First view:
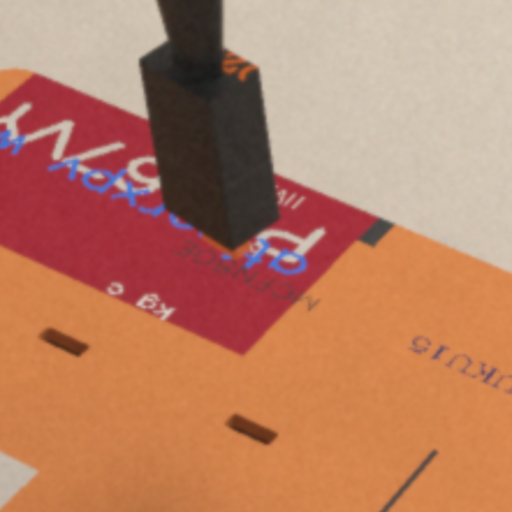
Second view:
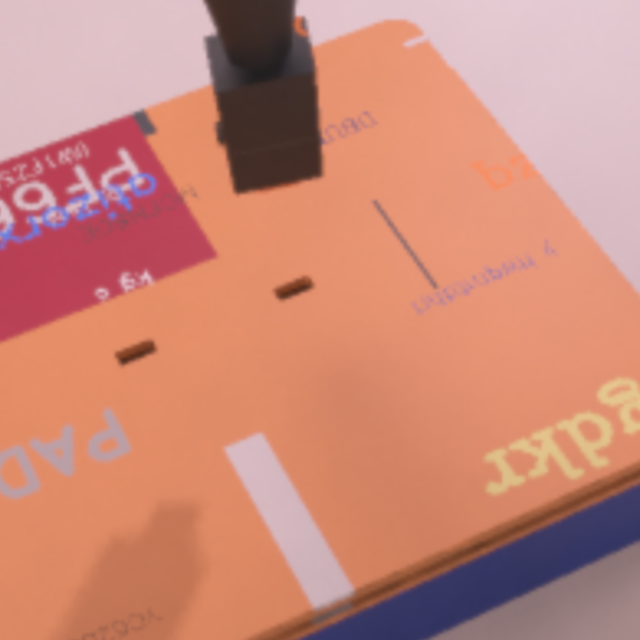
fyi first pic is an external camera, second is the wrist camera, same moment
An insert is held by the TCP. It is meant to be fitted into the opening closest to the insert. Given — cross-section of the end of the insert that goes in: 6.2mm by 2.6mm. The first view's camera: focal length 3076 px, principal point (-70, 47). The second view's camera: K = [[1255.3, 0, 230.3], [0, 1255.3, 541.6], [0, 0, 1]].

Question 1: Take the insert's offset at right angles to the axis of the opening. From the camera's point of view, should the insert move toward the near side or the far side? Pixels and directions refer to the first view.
Toward the far side.
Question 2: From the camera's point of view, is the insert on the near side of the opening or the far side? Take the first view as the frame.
The near side.
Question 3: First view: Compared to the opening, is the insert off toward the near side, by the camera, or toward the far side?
Toward the near side, 1.5 mm.
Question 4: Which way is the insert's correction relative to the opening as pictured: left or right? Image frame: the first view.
Right
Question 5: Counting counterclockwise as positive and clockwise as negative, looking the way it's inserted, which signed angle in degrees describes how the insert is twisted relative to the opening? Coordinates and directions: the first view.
-17°
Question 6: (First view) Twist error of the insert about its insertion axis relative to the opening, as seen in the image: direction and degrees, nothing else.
clockwise 17°
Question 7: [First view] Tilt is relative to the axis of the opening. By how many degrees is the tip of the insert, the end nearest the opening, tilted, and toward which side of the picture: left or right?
12° to the right
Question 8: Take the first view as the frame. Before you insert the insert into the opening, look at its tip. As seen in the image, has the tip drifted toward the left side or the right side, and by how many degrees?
The right side, 12 degrees
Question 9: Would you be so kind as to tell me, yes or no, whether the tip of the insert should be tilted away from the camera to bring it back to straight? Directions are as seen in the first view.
No
